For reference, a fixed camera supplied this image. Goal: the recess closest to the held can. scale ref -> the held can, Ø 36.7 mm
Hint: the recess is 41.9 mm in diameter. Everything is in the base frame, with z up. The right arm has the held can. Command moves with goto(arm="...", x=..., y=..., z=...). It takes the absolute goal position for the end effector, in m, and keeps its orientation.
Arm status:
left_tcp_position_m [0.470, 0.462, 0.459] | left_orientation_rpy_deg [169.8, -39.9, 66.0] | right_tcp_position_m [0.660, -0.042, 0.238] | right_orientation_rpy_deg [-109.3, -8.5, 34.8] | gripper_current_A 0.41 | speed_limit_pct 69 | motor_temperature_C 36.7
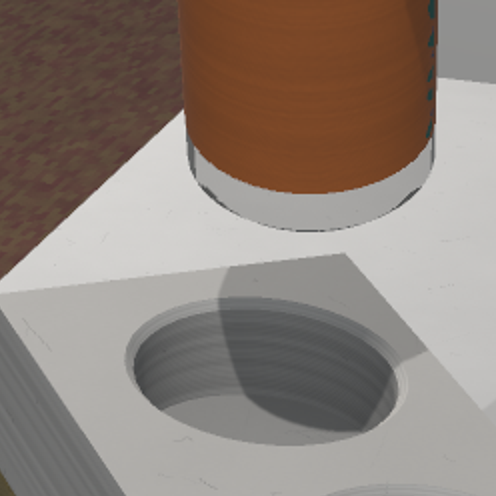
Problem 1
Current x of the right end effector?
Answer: 0.660 m

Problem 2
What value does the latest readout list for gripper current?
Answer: 0.41 A

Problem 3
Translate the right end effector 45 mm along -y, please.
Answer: goto(arm="right", x=0.660, y=-0.087, z=0.238)
